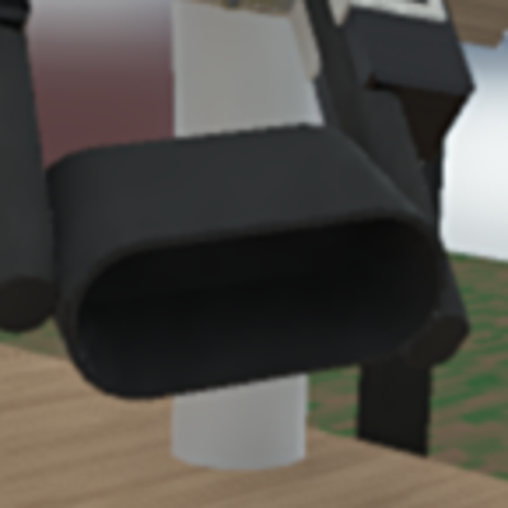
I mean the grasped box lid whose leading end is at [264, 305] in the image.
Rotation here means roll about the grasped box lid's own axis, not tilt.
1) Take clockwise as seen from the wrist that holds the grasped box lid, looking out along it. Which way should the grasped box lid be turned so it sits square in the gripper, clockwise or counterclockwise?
Counterclockwise
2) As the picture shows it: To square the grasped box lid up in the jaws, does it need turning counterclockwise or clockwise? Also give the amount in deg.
Clockwise, 15 degrees
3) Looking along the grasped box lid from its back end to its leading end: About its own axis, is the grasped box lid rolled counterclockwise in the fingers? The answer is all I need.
No
